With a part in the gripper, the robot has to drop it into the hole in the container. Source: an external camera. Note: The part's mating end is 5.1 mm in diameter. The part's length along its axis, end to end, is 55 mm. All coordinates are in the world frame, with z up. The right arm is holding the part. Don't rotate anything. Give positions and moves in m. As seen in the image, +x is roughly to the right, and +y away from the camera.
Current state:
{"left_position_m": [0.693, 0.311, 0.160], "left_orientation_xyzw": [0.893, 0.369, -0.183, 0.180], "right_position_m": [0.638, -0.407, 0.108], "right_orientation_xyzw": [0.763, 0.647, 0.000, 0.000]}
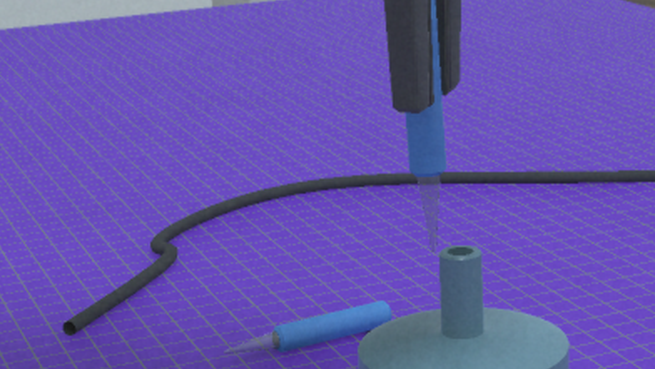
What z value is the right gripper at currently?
0.108 m
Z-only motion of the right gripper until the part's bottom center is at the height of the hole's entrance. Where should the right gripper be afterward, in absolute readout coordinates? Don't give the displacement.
[0.638, -0.407, 0.106]
